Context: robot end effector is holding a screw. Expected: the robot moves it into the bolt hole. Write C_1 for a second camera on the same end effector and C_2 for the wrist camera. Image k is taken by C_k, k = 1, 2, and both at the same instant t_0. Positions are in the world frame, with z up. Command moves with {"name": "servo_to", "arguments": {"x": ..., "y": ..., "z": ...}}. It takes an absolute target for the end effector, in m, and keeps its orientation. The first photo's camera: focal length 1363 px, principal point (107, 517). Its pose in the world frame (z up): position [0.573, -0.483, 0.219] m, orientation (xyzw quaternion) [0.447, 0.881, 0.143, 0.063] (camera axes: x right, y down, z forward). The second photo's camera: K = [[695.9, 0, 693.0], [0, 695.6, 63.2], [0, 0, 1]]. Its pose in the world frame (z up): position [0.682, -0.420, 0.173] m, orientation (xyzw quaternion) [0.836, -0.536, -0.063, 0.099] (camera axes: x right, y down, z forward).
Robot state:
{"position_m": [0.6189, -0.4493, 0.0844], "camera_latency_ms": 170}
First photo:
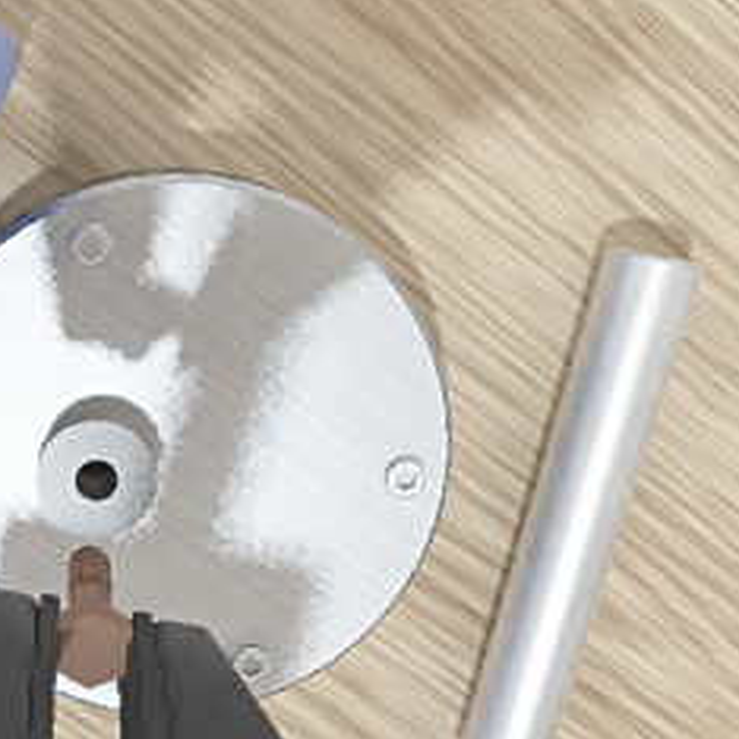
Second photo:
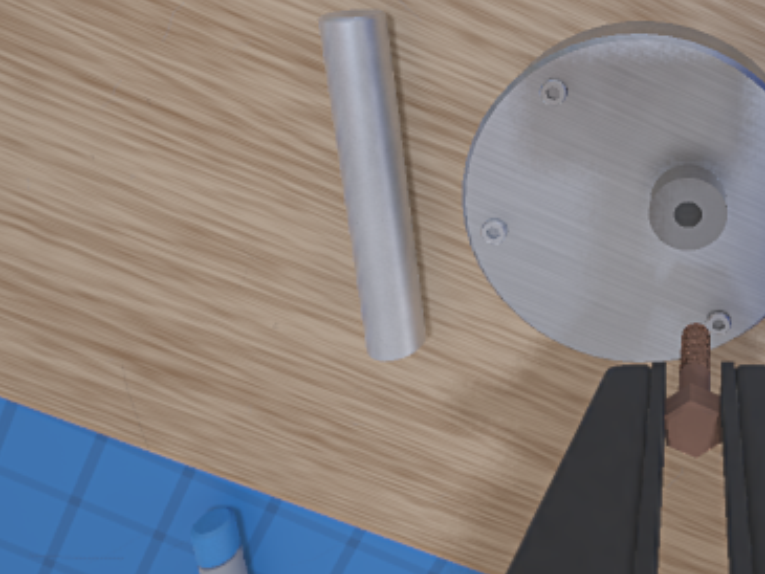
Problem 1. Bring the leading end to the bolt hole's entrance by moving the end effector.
{"name": "servo_to", "arguments": {"x": 0.6199, "y": -0.4470, "z": 0.0422}}
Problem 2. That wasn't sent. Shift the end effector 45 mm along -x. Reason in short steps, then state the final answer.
Now at [0.6189, -0.4493, 0.0844]
Move by [-0.0450, 0.0000, 0.0000]
x: 0.6189 - 0.0450 = 0.5739
y: -0.4493 + 0.0000 = -0.4493
z: 0.0844 + 0.0000 = 0.0844
Final answer: {"name": "servo_to", "arguments": {"x": 0.5739, "y": -0.4493, "z": 0.0844}}
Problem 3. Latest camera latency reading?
170 ms
